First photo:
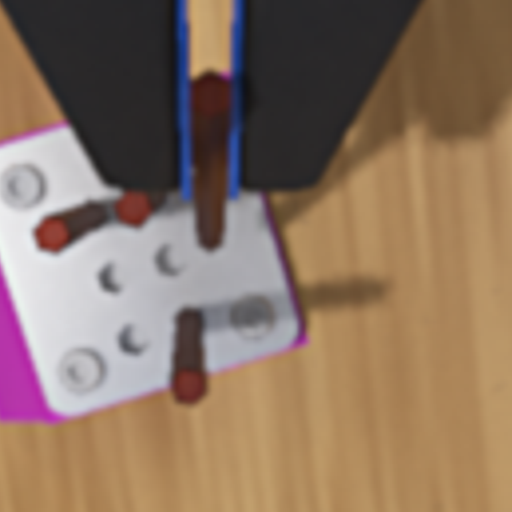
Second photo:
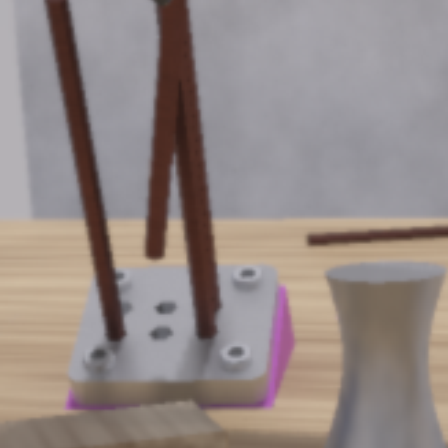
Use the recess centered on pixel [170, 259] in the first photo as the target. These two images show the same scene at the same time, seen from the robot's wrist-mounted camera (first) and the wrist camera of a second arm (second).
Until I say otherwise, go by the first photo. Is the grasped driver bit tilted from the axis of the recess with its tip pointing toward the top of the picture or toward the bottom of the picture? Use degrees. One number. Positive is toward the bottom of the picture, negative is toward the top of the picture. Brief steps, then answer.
Tip at (210, 237)
50 mm back along its center line: (210, 146)
If it were straight, that would be at (217, 262)
The difference has a component of 115.2 px toward the top of the picture
At about 11.73 px/mm, that's 115.2 / 11.73 = 9.8 mm
Its rear end leans asin(9.8 / 50) = 11° that way, so its tip points toward the bottom of the picture
So: +11
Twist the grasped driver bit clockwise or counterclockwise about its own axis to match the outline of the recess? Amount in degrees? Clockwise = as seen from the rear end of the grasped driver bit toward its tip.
Hard to tell from this view: somewhere between 3° counterclockwise and 35° counterclockwise. A closer look or another angle would help.
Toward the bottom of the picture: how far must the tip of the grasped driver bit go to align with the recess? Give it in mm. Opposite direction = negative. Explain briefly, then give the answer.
Tip at (210, 237), recess at (170, 259)
Gap along the axis ≈ 21.1 mm
Pushed straight in, it lands at (208, 230)
Its miss has a component of 29.0 px toward the top of the picture
Scale that way ≈ 7.69 px/mm
Offset = 29.0 / 7.69 = 3.8 mm
So: +3.8
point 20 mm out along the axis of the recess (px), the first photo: (168, 269)
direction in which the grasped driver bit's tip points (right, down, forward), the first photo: [0.00, 0.02, 1.00]
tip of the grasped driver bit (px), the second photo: (154, 255)
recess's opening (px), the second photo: (161, 333)
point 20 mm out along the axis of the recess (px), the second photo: (147, 241)
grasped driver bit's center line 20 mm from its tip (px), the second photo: (161, 154)
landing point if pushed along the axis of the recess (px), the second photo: (168, 353)
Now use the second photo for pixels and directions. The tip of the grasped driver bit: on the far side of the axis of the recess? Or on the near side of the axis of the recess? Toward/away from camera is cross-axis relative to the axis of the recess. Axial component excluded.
near side
